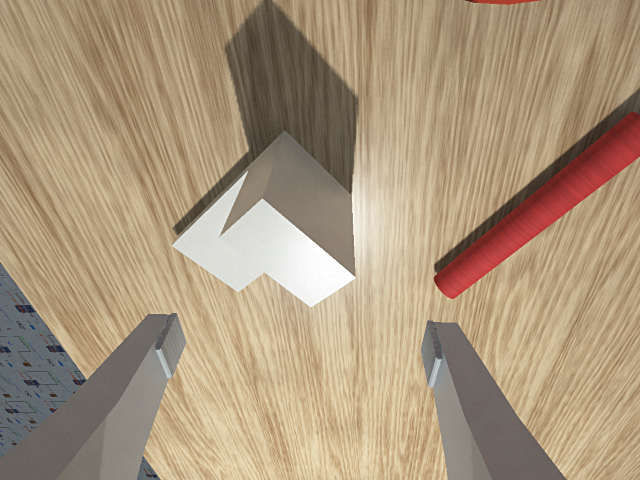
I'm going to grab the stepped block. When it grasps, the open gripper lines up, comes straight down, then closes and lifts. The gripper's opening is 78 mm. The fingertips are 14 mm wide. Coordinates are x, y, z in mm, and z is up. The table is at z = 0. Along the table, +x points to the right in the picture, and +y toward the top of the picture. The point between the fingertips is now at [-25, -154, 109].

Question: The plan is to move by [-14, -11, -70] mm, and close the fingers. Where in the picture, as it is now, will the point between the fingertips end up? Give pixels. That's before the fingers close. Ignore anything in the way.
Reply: [284, 233]

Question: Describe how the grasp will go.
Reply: It's held firmly, and lifts cleanly.
